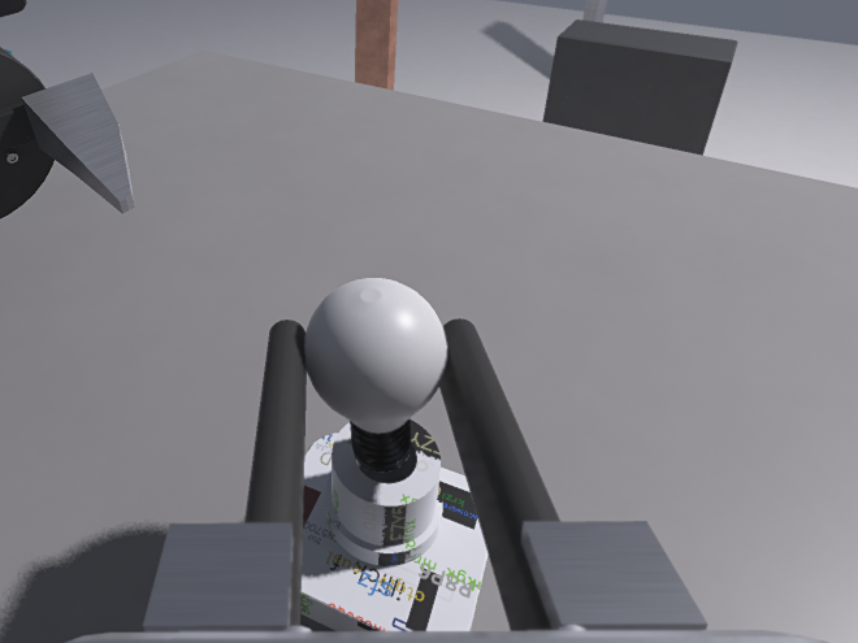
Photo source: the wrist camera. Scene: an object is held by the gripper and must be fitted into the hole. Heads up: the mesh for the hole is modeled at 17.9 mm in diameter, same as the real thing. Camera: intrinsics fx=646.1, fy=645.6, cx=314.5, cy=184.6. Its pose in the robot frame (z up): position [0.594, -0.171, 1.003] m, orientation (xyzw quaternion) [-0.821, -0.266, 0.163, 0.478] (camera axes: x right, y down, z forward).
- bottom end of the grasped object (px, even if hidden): (381, 447)
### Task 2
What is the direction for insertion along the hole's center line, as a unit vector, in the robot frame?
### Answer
[0.00, 0.00, -1.00]
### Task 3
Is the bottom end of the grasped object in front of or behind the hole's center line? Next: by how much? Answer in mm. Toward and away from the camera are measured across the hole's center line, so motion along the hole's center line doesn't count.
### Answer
in front, 0.7 mm
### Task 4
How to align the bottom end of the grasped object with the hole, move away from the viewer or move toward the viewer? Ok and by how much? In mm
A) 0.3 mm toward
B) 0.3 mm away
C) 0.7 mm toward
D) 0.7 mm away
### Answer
D
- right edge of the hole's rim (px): (417, 459)
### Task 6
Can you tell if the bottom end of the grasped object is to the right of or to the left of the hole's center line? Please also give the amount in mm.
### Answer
left, 1.4 mm
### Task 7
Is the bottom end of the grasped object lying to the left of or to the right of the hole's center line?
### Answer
left
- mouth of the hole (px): (386, 455)
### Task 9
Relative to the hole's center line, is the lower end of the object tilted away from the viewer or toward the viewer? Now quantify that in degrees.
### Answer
away, 2 deg
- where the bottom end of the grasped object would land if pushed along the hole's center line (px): (381, 457)
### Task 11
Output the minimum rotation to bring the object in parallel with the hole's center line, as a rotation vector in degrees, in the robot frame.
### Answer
[-4, 3, 0]
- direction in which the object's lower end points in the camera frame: [0.10, 0.86, 0.51]
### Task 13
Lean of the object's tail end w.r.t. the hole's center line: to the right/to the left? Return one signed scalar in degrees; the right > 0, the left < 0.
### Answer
-5
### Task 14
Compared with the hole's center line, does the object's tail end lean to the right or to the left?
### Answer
left
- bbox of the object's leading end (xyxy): [354, 425, 408, 471]
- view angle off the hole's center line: 38 deg
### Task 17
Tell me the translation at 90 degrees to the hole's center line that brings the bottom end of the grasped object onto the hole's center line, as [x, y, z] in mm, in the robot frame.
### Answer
[0.9, 1.3, 0.0]
